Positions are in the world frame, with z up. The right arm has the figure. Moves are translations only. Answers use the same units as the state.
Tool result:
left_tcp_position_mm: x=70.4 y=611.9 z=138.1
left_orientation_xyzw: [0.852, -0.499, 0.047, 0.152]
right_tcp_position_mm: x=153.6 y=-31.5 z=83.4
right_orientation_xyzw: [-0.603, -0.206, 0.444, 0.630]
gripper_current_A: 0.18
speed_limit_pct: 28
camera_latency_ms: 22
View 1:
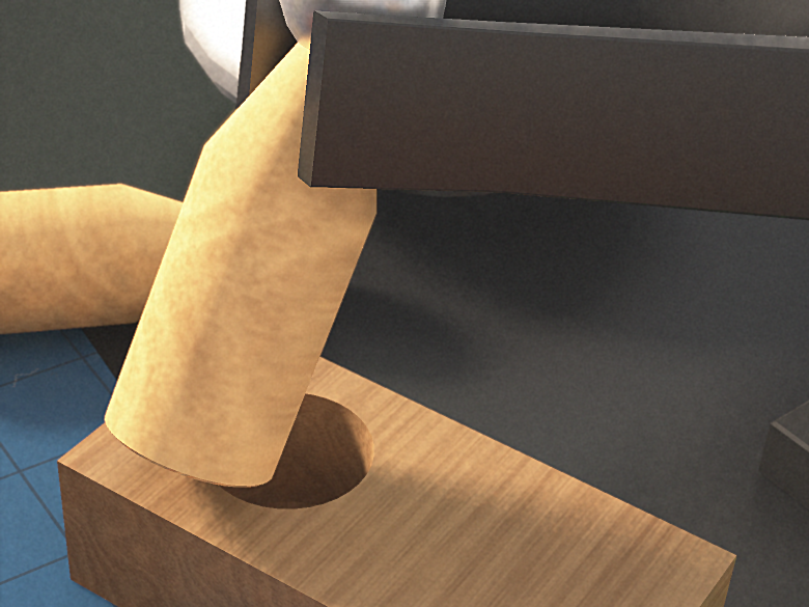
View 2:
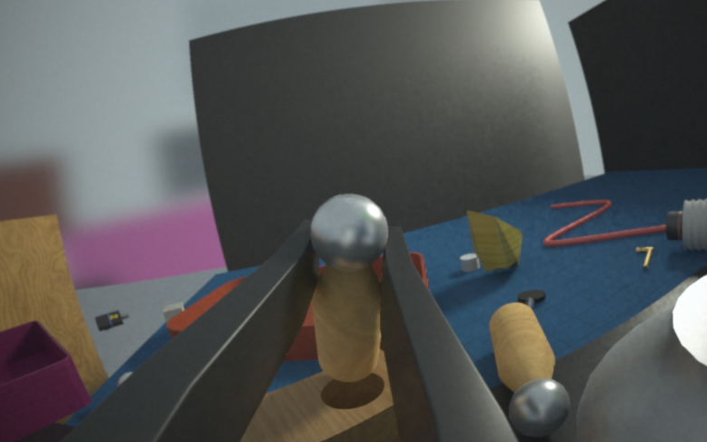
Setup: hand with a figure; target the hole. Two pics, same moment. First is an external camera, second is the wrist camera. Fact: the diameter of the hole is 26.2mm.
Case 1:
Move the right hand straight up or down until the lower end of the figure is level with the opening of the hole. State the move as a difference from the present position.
x=0.0 y=0.0 z=-6.6
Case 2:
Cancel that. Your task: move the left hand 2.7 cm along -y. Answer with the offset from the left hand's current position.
x=0.0 y=-27.0 z=0.0
